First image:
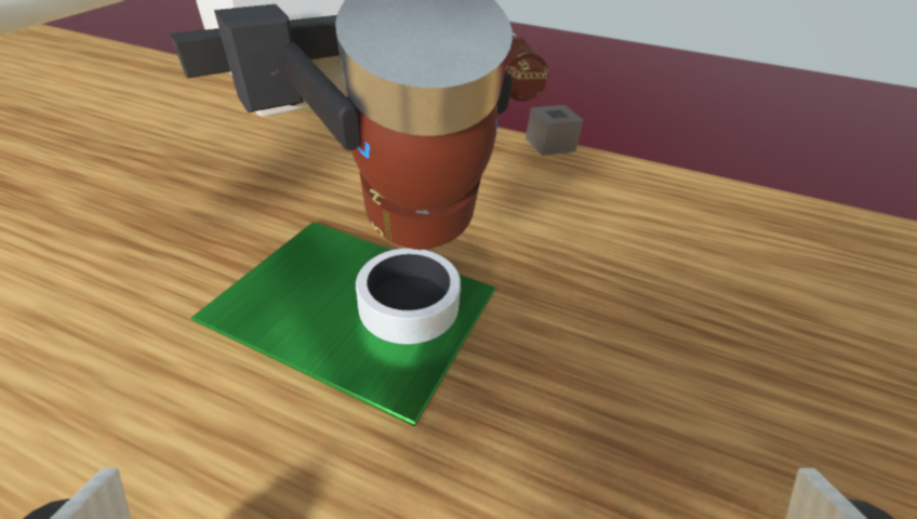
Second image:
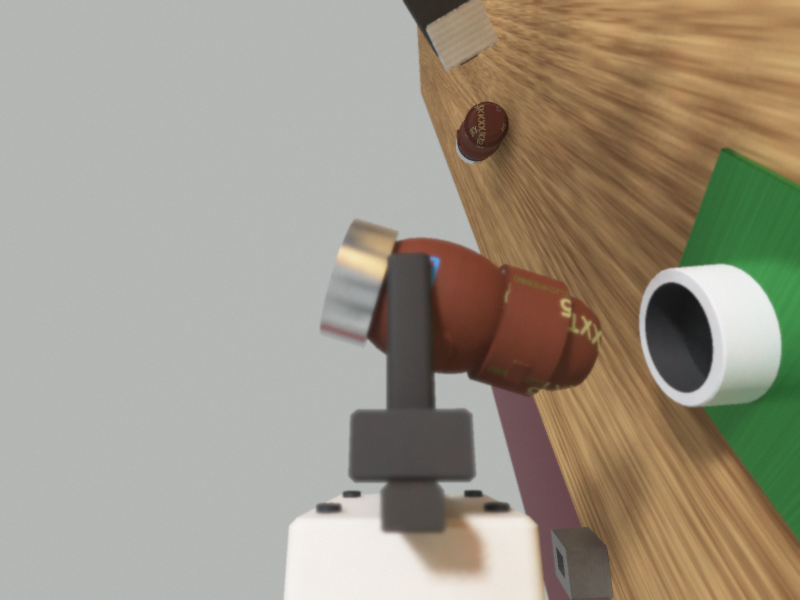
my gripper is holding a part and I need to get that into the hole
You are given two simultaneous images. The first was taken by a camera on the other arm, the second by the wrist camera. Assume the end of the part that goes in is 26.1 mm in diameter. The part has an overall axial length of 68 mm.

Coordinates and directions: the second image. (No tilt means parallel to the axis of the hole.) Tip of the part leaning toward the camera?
No
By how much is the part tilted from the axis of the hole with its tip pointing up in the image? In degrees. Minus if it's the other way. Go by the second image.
-21
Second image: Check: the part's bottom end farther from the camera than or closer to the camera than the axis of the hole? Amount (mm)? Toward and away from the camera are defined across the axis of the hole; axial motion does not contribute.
4 mm farther
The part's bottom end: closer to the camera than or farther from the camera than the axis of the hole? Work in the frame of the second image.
Farther
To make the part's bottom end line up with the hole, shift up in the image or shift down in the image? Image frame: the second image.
Up
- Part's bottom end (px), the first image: [419, 221]
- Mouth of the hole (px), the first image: [408, 280]
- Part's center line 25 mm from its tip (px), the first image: [421, 171]
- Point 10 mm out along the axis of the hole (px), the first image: [408, 258]
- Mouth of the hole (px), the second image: [674, 336]
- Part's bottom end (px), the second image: [579, 349]
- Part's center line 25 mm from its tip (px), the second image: [491, 323]
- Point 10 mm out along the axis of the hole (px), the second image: [635, 340]
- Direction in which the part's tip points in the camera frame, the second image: [0.96, 0.29, 0.02]
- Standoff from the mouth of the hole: 23 mm
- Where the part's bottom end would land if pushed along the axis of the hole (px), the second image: [666, 342]
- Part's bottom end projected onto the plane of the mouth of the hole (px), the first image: [419, 275]
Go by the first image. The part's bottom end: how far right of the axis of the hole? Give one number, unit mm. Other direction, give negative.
+4
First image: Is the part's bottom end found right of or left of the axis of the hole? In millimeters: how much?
4 mm right
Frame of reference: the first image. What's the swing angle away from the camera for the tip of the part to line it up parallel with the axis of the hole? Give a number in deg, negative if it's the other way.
-22
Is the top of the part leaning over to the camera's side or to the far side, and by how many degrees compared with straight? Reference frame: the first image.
To the camera's side, 22 degrees.
